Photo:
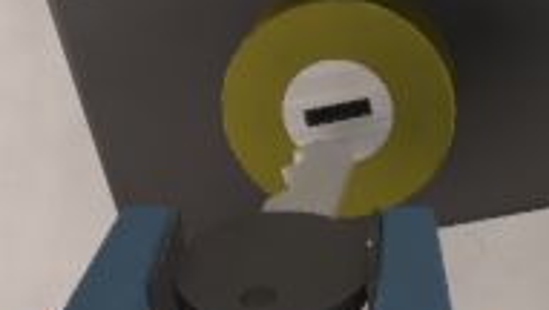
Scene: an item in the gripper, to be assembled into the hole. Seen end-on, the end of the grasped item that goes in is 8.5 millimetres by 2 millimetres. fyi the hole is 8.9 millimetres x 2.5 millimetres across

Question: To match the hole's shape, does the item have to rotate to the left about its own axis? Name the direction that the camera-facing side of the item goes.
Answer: Yes
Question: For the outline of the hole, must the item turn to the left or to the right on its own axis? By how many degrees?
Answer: 13° left
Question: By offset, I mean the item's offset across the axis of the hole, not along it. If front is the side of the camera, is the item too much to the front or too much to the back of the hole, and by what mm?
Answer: Too much to the back, 4 mm.
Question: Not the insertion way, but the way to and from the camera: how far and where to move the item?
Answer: 4 mm closer to the camera
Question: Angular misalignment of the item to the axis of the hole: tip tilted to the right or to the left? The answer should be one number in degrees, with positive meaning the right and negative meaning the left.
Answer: 2
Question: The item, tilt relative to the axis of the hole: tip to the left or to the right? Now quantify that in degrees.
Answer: 2° right
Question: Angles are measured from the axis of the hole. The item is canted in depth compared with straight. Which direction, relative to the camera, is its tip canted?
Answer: Toward the camera
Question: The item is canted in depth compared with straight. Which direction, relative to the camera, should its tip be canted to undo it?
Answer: Away from the camera
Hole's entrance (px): [337, 112]
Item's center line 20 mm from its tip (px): [292, 229]
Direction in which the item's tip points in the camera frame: [0.11, -0.46, 0.88]
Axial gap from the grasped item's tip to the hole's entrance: 2 mm
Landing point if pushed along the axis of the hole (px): [327, 140]
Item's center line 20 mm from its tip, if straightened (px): [305, 208]
